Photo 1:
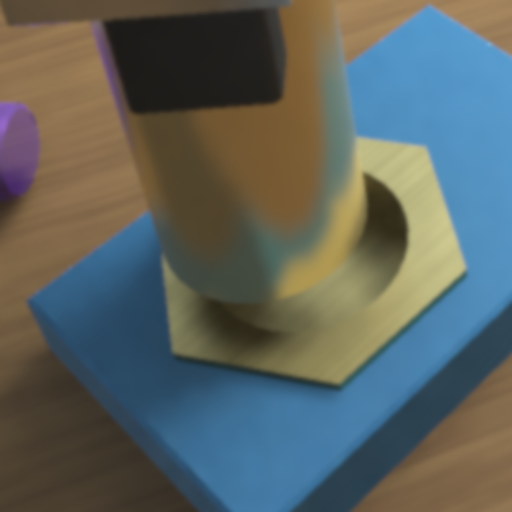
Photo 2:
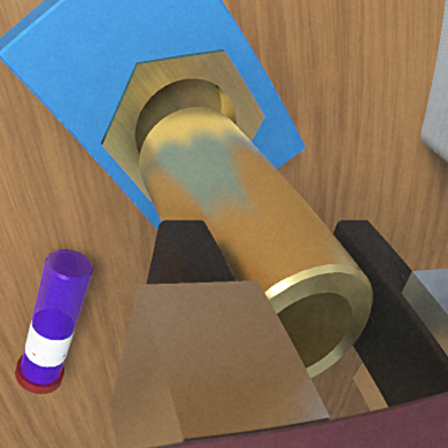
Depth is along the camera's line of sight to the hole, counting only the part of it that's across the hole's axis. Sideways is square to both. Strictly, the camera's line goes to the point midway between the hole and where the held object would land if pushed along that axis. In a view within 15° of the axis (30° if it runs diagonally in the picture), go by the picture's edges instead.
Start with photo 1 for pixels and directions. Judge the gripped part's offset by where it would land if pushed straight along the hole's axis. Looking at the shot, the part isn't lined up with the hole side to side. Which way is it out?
Left

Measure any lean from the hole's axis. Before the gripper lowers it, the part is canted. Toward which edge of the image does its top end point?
Right

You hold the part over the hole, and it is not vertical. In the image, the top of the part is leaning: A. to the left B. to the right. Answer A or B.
B

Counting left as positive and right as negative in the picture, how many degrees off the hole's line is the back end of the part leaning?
-2°
